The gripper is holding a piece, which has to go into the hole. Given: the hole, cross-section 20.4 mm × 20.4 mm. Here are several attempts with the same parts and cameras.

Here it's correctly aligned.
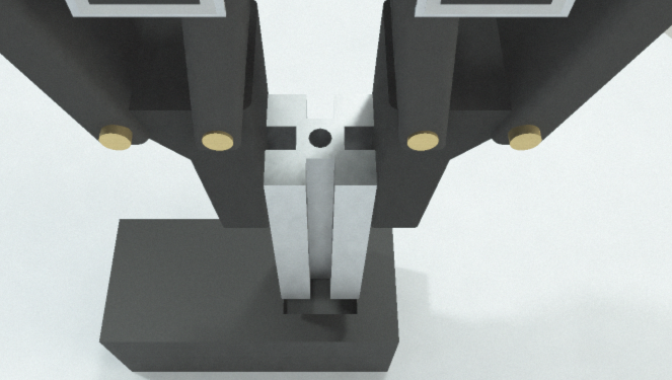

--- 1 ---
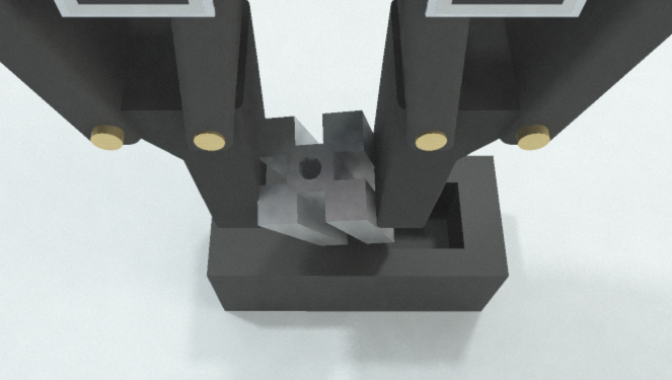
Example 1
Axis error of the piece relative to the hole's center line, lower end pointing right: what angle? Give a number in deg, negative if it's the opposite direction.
6
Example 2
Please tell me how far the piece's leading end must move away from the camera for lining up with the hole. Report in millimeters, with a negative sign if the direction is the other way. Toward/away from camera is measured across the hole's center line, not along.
4.7
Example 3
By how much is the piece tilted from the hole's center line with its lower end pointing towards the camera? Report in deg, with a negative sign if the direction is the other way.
-20
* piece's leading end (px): x=355, y=207
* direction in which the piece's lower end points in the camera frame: [0.19, 0.13, 0.97]

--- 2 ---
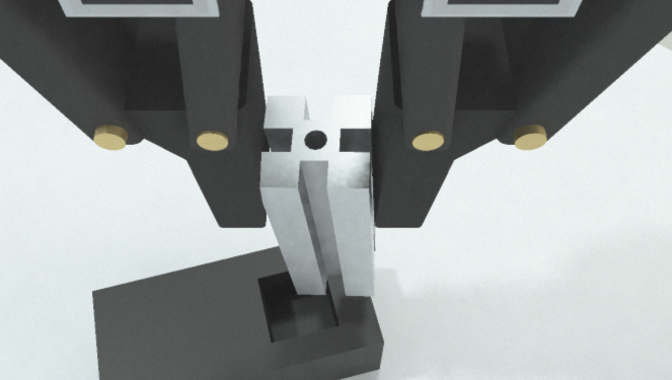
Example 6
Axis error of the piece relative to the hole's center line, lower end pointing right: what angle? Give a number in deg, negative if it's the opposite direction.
3
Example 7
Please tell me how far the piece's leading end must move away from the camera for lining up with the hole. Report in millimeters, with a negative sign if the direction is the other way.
-2.4
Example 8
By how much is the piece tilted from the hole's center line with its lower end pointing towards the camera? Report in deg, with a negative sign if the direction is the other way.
0
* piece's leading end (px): x=337, y=259
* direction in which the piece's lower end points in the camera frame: [0.09, 0.45, 0.89]

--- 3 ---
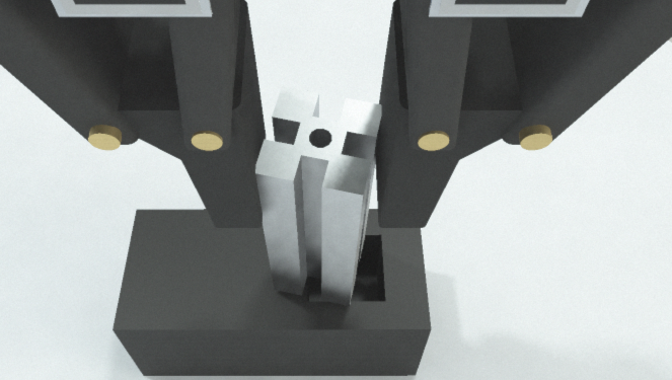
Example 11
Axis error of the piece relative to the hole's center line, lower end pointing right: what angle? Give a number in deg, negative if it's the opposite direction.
-1
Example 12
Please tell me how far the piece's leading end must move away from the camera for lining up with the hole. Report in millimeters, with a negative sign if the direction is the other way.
0.3
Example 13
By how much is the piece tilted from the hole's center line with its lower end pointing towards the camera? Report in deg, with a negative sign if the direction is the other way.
-7
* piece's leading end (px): x=320, y=263
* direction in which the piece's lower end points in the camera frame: [0.00, 0.47, 0.88]

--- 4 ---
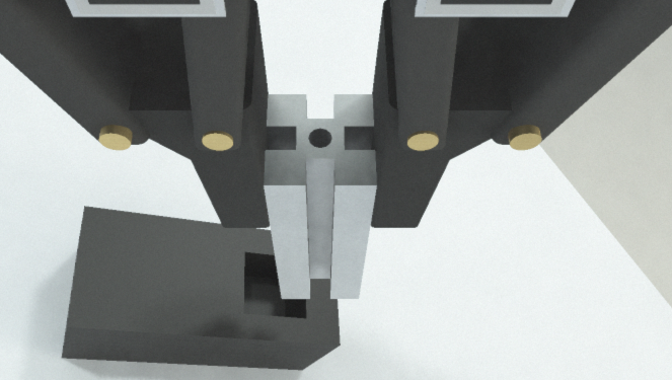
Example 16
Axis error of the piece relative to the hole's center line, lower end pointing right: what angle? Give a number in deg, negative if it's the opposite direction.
22
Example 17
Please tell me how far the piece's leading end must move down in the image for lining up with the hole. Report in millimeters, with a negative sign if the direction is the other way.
-6.6
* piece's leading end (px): x=320, y=263
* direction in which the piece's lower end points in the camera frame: [0.00, 0.47, 0.88]
